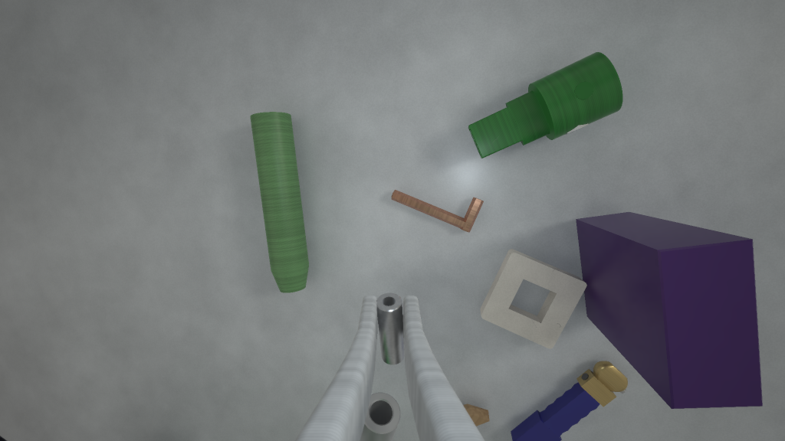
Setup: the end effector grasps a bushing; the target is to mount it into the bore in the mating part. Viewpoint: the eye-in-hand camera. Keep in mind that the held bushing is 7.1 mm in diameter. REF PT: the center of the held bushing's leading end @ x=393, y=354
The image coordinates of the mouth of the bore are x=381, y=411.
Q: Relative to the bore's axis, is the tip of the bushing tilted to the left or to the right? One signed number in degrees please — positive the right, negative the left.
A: 13
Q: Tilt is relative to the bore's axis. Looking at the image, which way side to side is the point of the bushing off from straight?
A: Right
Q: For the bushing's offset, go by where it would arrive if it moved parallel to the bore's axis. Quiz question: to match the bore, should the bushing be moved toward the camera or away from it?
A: Toward it
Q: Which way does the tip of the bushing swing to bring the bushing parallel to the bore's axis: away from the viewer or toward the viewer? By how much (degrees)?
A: 3° away
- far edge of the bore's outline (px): x=384, y=400
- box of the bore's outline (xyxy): [369, 399, 392, 424]
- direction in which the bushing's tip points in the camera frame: [0.05, 0.86, 0.51]
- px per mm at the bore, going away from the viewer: 3.1
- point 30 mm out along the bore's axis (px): x=396, y=363
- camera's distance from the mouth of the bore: 13.2 cm
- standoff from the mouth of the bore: 26.1 mm
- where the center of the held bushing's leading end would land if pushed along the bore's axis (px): x=380, y=396
